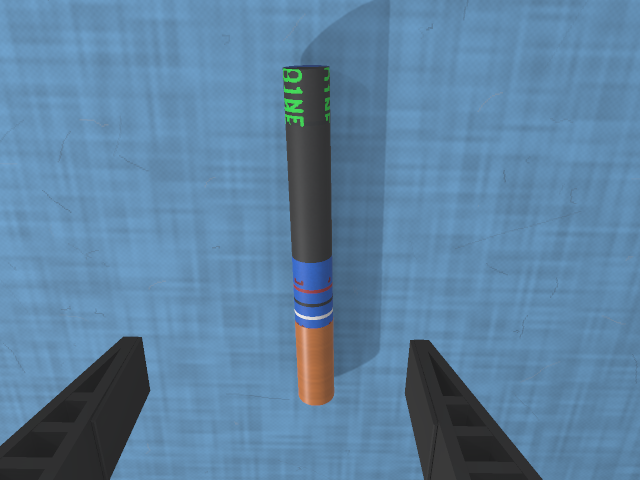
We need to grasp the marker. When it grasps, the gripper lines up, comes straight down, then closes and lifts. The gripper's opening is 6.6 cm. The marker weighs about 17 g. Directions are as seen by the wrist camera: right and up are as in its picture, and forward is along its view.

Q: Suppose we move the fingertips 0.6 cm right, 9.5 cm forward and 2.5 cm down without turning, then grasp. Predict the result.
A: It's held firmly, and lifts cleanly.

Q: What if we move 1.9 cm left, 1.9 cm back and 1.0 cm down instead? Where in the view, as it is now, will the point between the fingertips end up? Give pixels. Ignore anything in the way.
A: [179, 435]

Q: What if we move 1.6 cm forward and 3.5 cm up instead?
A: [281, 230]

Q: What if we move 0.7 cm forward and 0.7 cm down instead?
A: [279, 384]

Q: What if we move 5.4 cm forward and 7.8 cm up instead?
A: [289, 111]

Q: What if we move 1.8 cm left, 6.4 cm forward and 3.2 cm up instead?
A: [244, 240]

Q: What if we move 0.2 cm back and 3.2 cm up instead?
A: [276, 237]

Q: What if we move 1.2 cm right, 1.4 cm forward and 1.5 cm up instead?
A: [324, 299]
